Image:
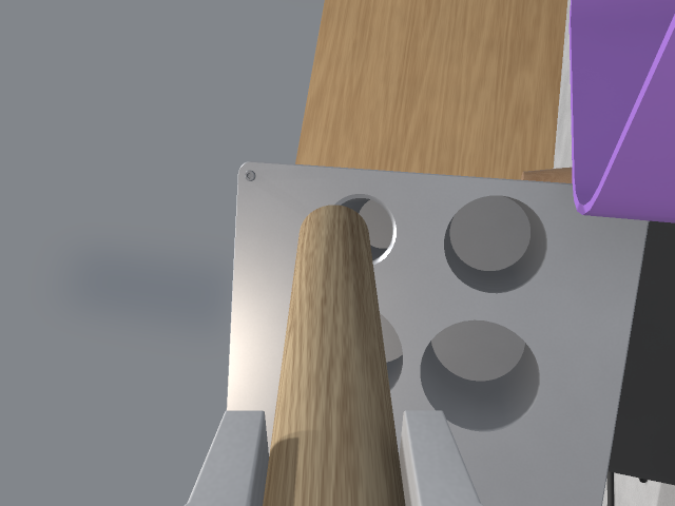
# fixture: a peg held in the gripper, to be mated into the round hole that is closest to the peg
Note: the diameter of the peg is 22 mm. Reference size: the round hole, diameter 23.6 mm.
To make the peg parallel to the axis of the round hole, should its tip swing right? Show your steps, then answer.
Tip at (334, 234)
50 mm back along its center line: (334, 336)
If it were straight, that would be at (272, 254)
The difference has a component of 52.8 px right
At about 4.24 px/mm, that's 52.8 / 4.24 = 12.5 mm
Its rear end leans asin(12.5 / 50) = 14° that way, so its tip points left
So: yes
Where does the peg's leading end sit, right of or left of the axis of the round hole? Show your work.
Tip at (334, 234), round hole at (359, 230)
Gap along the axis ≈ 22.0 mm
Pushed straight in, it lands at (350, 229)
Its miss has a component of 9.1 px left
Scale that way ≈ 2.71 px/mm
Offset = 9.1 / 2.71 = 3.4 mm
So: left
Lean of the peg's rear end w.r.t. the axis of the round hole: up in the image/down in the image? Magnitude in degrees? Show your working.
Tip at (334, 234)
50 mm back along its center line: (334, 336)
If it were straight, that would be at (272, 254)
The difference has a component of 84.3 px down in the image
At about 4.39 px/mm, that's 84.3 / 4.39 = 19.2 mm
Its rear end leans asin(19.2 / 50) = 23° that way, so its tip points up in the image
So: down, 23 degrees
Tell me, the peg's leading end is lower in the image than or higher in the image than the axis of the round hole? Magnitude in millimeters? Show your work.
Tip at (334, 234), round hole at (359, 230)
Gap along the axis ≈ 22.0 mm
Pushed straight in, it lands at (350, 229)
Its miss has a component of 1.2 px up in the image
Scale that way ≈ 2.77 px/mm
Offset = 1.2 / 2.77 = 0.4 mm
So: higher, 0.4 mm
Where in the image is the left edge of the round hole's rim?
(328, 230)
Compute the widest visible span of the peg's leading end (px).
61 px
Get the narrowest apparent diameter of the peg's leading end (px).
54 px
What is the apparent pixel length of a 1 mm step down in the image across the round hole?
2.8
